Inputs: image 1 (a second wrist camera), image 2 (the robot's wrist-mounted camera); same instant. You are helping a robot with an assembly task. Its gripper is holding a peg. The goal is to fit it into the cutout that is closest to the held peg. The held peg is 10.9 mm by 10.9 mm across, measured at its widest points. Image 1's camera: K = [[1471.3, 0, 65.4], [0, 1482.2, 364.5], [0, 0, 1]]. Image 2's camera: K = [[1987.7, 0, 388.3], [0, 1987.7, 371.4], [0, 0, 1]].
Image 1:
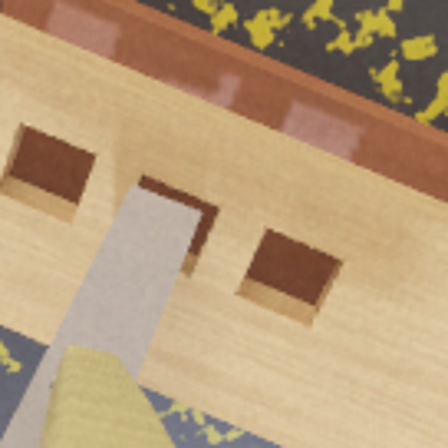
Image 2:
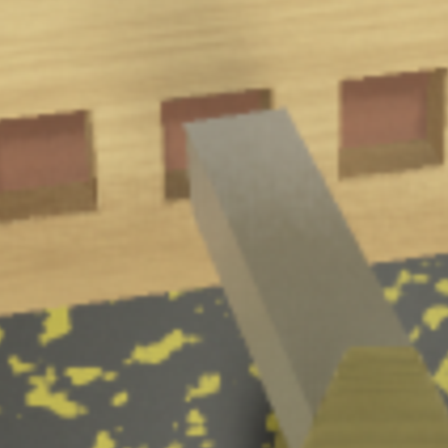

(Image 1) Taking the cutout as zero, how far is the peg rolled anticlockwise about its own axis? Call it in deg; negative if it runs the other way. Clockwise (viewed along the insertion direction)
2

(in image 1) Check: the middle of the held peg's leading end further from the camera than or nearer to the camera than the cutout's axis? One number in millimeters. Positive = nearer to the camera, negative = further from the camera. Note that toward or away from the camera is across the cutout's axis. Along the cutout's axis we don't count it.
0.3

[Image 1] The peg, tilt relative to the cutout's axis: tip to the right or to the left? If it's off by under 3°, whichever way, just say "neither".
neither

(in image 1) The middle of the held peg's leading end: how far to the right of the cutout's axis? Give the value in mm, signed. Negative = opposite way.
-1.4

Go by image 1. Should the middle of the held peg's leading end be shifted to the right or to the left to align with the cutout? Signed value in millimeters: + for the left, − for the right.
-1.4
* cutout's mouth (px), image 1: (166, 227)
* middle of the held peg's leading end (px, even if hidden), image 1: (155, 228)
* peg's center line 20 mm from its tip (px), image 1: (127, 292)
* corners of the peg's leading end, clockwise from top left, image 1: (134, 187), (198, 212), (176, 269), (113, 244)
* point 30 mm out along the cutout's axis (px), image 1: (123, 325)
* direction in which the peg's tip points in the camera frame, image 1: [0.24, -0.50, 0.83]
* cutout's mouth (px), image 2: (219, 146)
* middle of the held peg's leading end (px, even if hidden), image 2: (237, 158)
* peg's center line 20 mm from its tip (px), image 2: (282, 254)
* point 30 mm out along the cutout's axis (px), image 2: (287, 293)
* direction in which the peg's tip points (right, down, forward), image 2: [-0.28, -0.56, 0.78]
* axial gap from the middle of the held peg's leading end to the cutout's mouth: 2.5 mm
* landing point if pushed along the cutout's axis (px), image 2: (232, 147)
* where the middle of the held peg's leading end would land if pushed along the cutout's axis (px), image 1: (159, 221)
